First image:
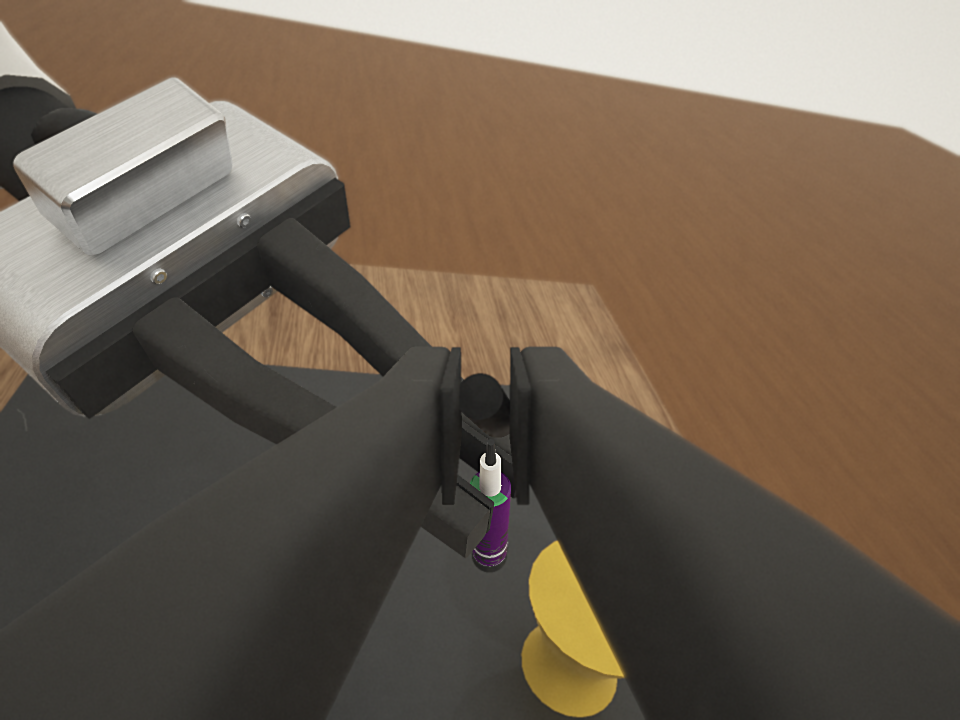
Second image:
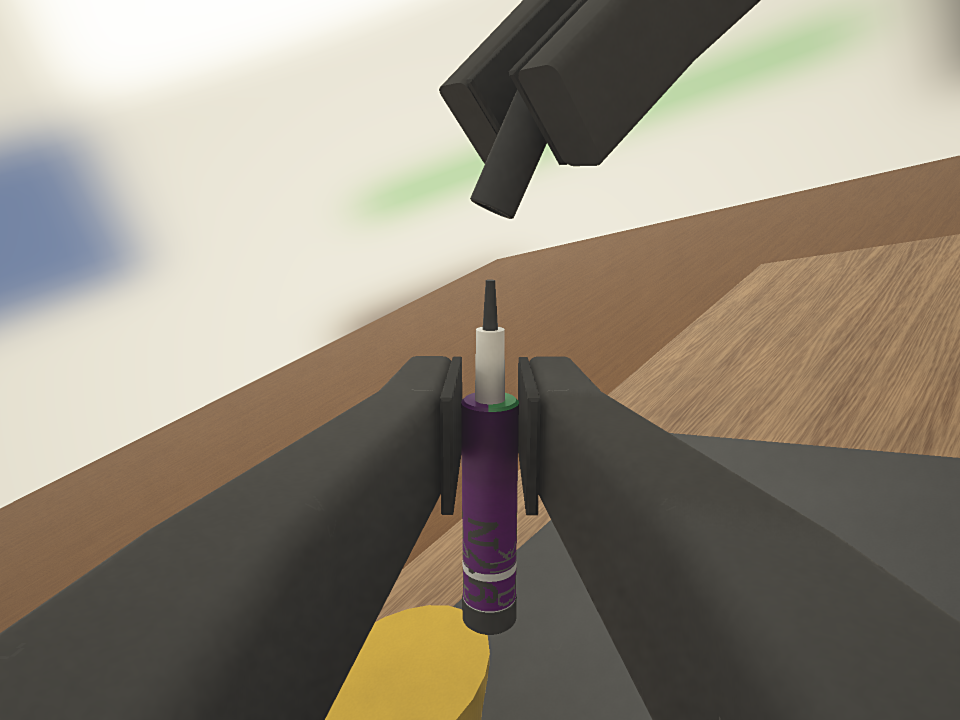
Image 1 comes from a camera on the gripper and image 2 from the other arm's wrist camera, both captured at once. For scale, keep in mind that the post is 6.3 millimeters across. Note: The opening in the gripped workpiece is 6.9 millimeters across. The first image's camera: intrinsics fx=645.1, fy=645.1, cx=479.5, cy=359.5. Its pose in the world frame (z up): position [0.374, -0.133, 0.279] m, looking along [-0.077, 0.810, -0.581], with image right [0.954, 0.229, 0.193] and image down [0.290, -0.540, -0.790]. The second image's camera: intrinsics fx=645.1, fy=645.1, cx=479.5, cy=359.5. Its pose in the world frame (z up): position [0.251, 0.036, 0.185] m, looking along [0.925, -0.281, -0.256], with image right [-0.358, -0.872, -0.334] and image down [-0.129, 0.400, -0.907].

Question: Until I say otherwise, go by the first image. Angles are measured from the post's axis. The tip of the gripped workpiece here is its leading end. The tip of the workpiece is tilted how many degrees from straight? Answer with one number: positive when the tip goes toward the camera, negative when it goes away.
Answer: -24.2°
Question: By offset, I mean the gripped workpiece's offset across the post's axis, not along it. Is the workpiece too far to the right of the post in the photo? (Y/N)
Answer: Y
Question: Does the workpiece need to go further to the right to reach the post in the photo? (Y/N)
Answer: N
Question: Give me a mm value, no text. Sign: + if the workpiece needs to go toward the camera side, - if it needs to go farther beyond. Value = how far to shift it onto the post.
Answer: -1.4
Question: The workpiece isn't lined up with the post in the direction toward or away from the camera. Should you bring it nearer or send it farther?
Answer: Farther
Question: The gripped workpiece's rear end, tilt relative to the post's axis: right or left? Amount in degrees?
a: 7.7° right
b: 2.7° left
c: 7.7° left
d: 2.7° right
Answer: c
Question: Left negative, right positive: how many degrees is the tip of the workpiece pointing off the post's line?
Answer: 7.7°
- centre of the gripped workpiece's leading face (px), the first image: (498, 418)
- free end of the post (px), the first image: (490, 442)
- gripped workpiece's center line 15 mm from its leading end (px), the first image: (489, 408)
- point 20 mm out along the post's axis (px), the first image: (491, 398)
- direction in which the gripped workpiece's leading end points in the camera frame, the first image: [0.15, 0.24, 0.96]
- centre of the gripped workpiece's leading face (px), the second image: (491, 209)
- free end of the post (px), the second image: (490, 280)
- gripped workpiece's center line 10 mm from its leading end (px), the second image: (512, 161)
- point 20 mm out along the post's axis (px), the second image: (490, 175)
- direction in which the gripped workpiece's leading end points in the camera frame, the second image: [-0.41, 0.90, 0.12]
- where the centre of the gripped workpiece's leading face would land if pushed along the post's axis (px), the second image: (491, 278)
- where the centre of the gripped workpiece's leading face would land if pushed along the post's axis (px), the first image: (497, 447)
